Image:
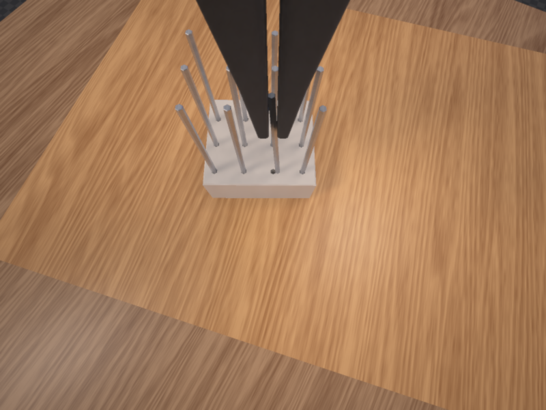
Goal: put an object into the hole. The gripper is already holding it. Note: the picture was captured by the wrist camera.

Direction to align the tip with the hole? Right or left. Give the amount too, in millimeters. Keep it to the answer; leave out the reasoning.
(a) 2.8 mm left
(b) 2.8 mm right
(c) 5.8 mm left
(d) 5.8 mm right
a

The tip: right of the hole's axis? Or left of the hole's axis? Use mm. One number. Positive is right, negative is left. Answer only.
2.8

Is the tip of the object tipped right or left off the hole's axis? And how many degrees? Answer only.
4° right

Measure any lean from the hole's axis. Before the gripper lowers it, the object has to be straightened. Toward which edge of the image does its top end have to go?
Right

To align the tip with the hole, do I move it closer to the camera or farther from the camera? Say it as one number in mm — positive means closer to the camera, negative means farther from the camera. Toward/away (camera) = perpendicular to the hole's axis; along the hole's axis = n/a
0.0

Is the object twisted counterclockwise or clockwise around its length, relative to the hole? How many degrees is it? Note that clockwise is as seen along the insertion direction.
Hard to tell from this view: somewhere between 33° clockwise and 16° counterclockwise. I'd look again from closer, or from another side.

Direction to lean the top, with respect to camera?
Toward the camera.

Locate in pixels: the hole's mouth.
(273, 171)

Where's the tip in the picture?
(277, 171)

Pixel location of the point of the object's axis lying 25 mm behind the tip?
(275, 149)

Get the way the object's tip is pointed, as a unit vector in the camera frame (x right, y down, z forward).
[0.06, 0.31, 0.95]

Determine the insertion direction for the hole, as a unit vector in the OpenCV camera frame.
[-0.01, 0.27, 0.96]

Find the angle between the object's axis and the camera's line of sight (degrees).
26

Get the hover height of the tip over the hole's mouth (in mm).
0.3

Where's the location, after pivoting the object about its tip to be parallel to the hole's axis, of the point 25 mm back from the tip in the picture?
(279, 151)

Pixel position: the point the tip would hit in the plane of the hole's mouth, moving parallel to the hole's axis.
(277, 171)
